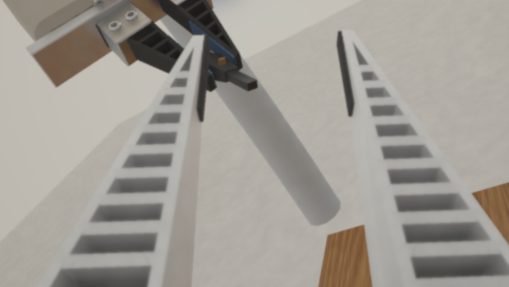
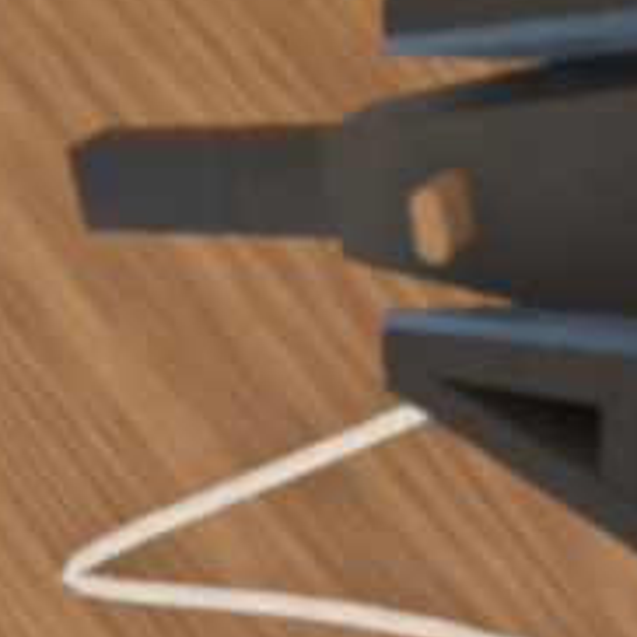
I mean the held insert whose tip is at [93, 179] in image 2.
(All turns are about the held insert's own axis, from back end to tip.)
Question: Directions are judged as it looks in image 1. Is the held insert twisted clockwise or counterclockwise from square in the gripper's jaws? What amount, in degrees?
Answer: Clockwise, 20 degrees
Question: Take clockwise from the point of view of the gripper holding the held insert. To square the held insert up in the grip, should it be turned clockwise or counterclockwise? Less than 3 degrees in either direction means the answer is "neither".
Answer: Clockwise
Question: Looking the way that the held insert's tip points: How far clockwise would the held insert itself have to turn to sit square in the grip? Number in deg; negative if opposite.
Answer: 20
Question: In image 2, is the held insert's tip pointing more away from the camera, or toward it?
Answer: Away
